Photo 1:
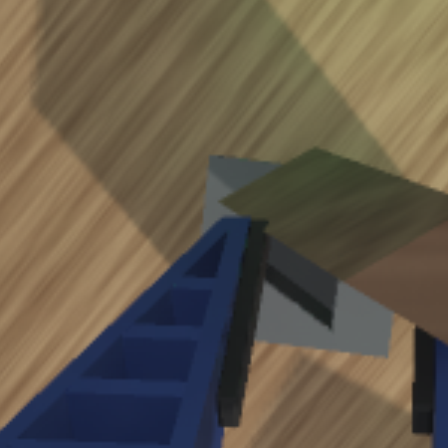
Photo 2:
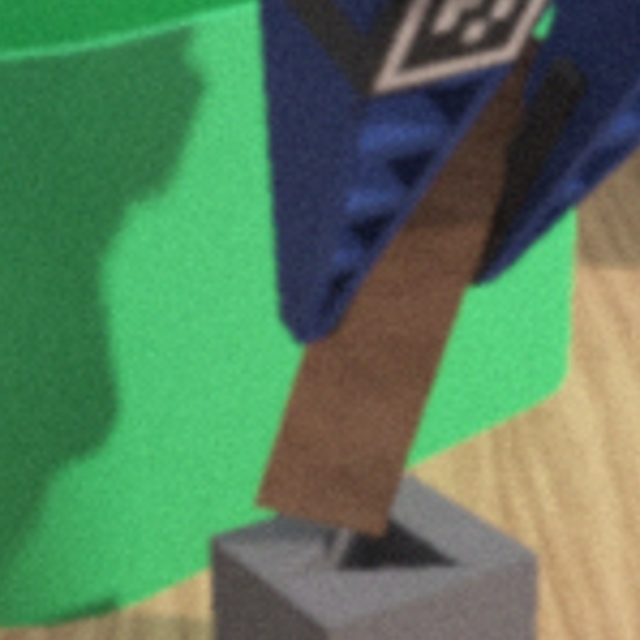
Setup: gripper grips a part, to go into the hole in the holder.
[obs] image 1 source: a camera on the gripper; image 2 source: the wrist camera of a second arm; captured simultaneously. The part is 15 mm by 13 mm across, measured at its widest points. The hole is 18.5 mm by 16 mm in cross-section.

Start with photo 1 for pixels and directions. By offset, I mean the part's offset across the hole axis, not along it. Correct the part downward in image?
Yes
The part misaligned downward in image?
No
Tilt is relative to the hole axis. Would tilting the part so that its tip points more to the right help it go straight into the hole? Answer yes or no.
yes
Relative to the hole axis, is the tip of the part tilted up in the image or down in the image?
up
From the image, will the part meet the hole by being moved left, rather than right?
No
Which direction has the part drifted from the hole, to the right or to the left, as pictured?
It has drifted to the left.
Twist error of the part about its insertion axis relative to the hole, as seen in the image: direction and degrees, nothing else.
counterclockwise 5°
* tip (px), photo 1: (281, 202)
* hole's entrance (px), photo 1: (300, 258)
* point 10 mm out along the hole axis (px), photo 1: (295, 263)
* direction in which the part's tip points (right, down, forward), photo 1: [-0.36, -0.26, 0.89]
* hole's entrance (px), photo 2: (372, 545)
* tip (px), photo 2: (311, 507)
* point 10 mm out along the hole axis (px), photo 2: (372, 463)
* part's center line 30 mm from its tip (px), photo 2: (395, 254)
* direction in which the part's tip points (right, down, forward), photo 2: [-0.31, 0.91, 0.28]
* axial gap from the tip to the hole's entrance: 2.6 mm
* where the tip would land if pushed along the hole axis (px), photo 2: (312, 527)
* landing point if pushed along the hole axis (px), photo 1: (282, 201)
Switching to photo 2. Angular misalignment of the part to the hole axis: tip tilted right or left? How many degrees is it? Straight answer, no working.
left, 18 degrees
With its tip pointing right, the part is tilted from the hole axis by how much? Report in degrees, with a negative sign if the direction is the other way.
-18
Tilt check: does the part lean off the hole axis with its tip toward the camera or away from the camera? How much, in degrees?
toward, 8 degrees
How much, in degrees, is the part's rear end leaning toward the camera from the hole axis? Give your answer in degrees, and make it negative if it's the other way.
-8
